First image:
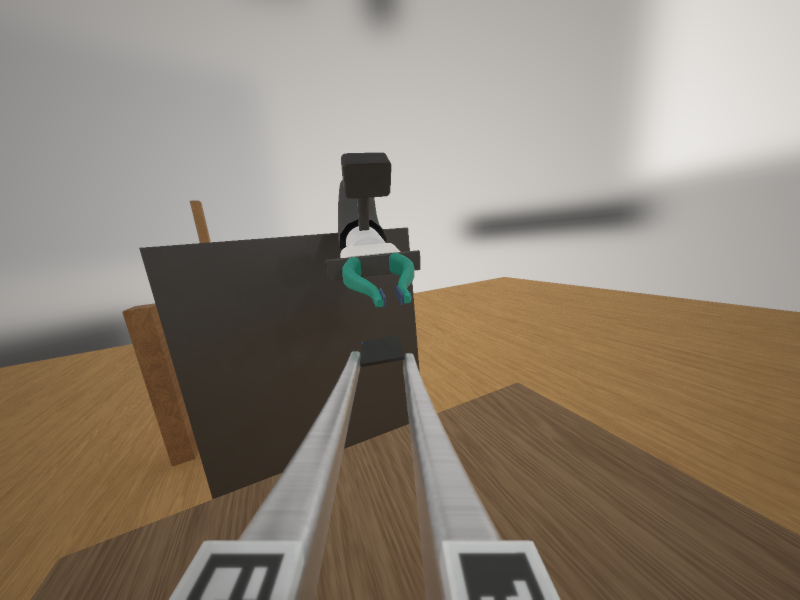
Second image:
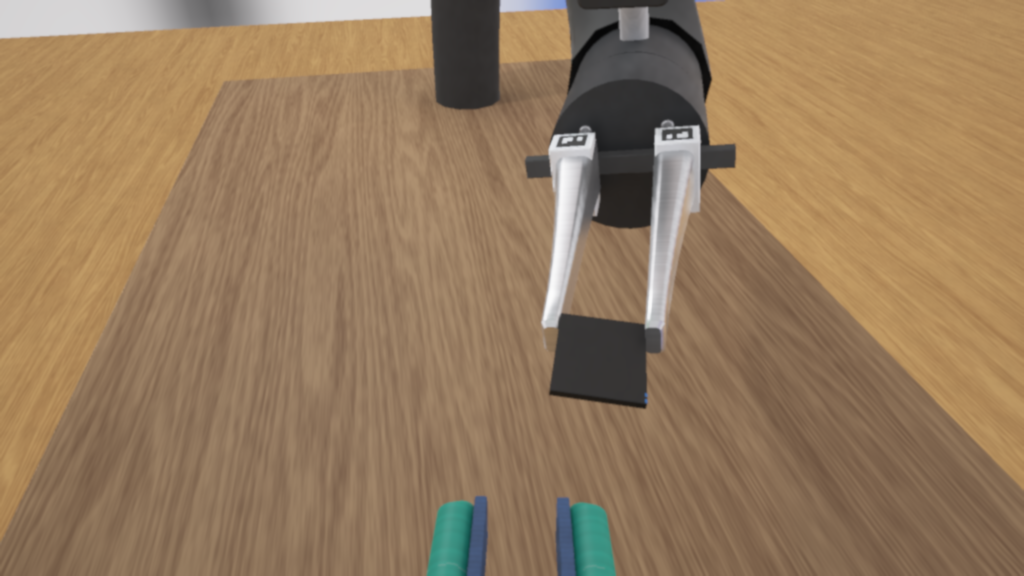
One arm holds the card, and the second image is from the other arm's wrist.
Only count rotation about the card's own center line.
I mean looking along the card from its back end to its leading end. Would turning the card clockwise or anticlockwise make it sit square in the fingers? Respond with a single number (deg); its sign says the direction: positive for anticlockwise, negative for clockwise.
-12

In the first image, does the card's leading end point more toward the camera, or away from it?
away

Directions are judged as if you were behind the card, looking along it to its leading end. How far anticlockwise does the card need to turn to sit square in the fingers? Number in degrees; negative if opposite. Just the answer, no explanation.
-12

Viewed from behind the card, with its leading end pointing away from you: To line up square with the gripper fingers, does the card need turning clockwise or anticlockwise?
clockwise
